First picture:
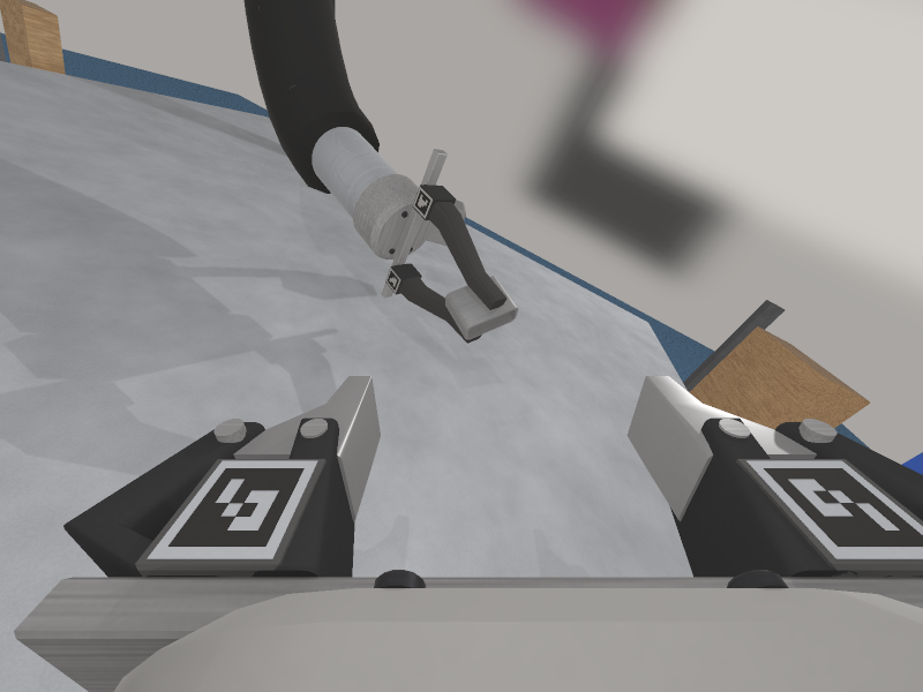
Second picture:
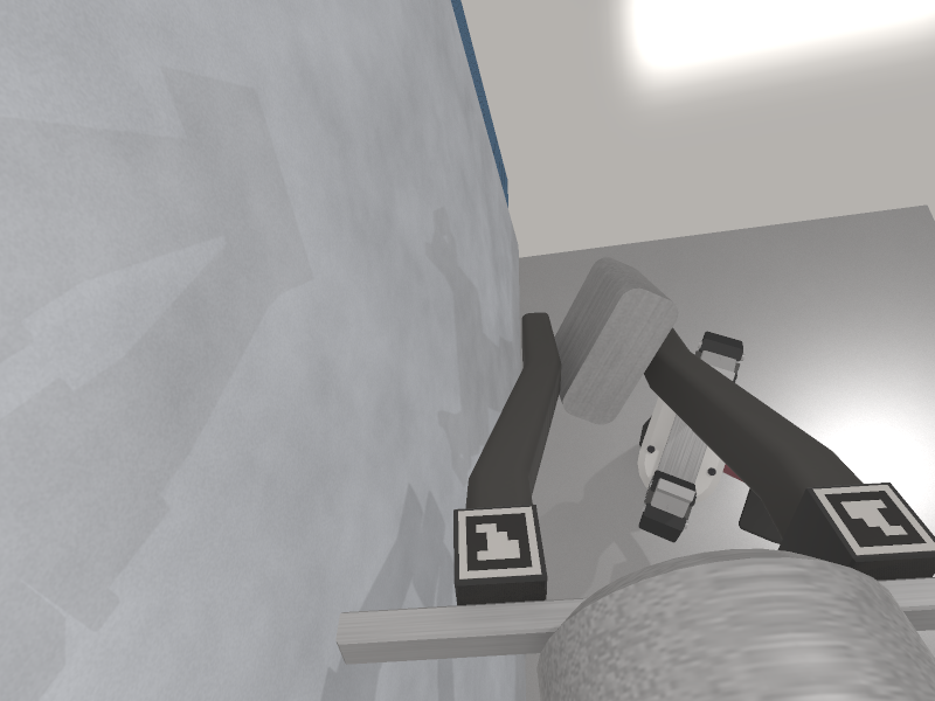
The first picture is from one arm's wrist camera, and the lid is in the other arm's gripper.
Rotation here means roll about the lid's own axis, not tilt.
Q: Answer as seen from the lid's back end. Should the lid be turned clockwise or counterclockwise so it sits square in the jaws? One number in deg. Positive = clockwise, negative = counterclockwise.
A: -27

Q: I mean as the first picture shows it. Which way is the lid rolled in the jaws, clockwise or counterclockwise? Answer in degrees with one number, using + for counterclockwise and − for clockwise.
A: +27

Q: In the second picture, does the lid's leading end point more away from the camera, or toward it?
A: Away

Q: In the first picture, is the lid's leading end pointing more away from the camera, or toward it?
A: Toward

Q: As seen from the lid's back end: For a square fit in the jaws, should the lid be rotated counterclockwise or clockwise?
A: Counterclockwise

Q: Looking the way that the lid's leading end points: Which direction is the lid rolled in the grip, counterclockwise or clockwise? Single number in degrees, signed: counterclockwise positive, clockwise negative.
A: -27
